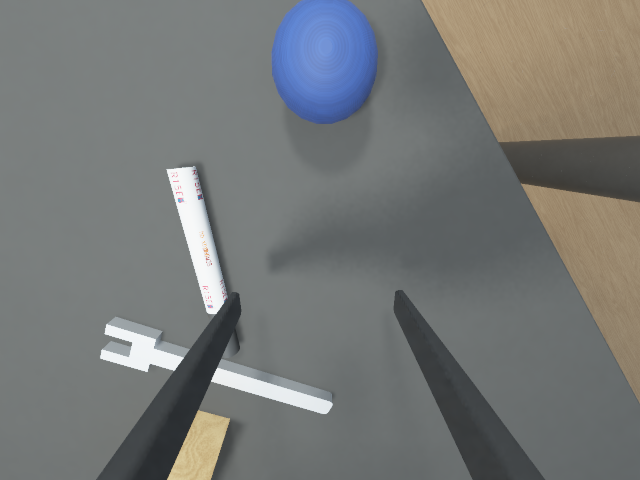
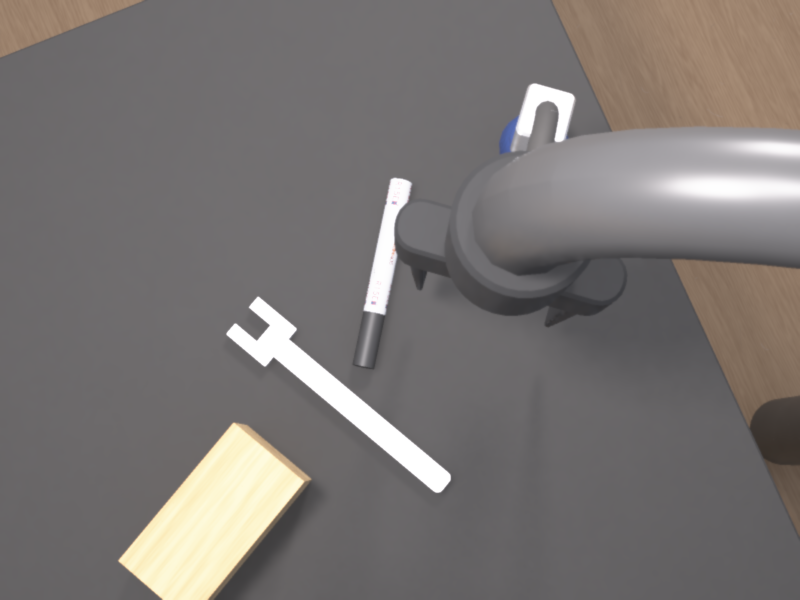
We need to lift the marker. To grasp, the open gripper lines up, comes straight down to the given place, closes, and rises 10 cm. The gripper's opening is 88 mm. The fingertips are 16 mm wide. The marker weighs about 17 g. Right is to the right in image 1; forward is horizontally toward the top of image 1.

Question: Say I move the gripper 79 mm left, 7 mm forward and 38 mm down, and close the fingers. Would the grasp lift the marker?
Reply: Yes
